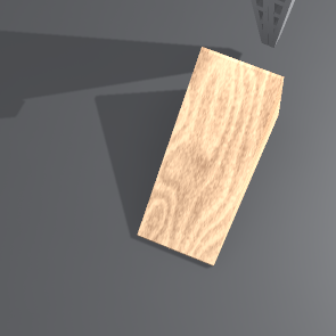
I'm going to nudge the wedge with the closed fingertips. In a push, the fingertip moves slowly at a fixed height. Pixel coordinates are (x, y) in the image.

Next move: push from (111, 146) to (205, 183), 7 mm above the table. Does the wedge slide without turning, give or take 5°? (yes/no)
no
